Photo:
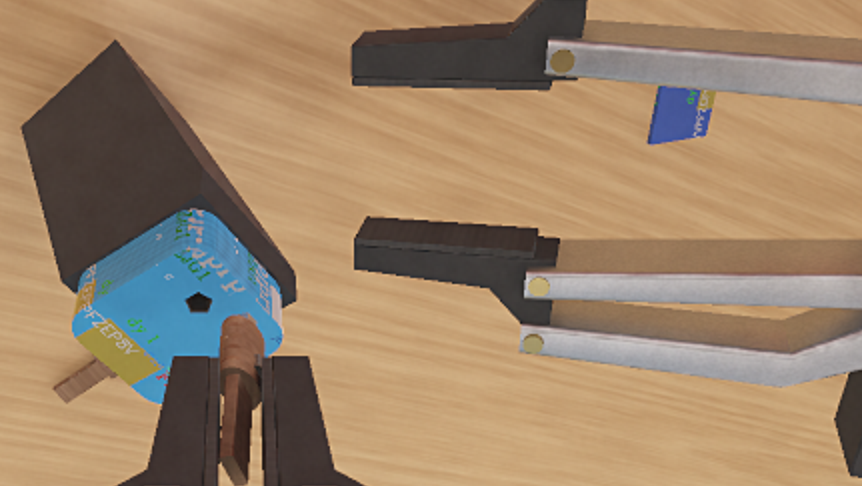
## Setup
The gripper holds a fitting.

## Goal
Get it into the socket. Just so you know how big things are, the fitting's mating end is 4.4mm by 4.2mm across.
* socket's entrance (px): (198, 303)
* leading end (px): (244, 320)
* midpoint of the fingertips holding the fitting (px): (240, 385)
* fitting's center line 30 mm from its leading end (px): (236, 438)
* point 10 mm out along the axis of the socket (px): (197, 337)
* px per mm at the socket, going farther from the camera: 3.8
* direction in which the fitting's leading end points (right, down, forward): [0.05, -0.70, 0.71]
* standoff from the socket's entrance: 8.7 mm
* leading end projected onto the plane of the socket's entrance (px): (244, 290)
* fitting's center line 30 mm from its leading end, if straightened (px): (246, 438)
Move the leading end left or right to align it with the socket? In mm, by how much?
left, 9.0 mm
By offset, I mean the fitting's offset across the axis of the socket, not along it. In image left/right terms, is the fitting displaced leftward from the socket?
No
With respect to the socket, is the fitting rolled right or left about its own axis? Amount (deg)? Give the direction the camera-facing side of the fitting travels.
Can't tell exactly from this view: somewhere between 11.0° right and 39.0° right. I'd look again from closer, or from another side.
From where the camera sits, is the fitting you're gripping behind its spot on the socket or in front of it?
In front
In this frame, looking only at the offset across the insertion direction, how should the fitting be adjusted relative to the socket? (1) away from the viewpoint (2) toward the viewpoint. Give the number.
1
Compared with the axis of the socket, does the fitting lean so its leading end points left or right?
right
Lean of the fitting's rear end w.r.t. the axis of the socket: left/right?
left
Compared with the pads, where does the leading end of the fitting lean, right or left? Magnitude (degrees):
right, 3.0°
